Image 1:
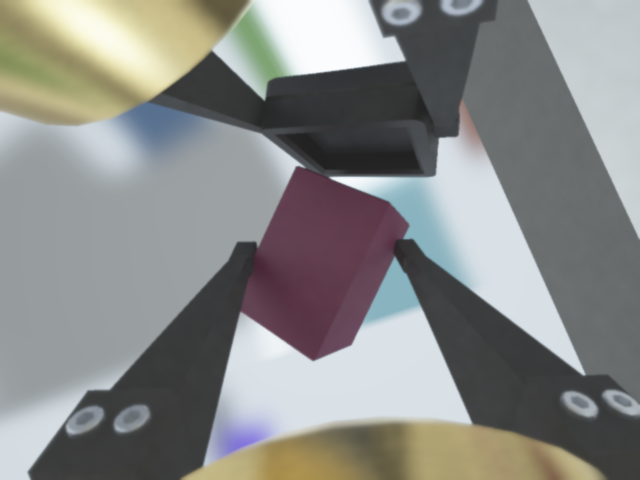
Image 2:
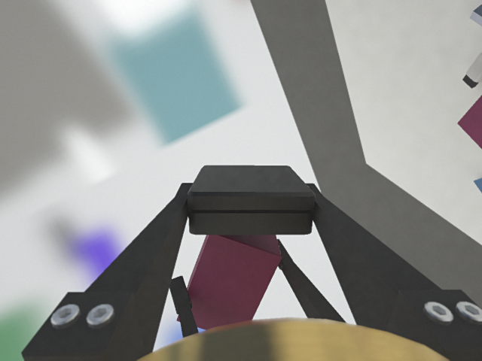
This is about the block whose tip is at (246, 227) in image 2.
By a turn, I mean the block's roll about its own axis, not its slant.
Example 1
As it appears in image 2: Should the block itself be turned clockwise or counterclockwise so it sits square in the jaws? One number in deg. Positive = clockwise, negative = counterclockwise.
-29
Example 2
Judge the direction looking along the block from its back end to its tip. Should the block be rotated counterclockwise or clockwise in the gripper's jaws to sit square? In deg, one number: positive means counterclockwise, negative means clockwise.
-29
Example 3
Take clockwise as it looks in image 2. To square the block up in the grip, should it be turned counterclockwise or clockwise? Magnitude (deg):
Counterclockwise, 29°
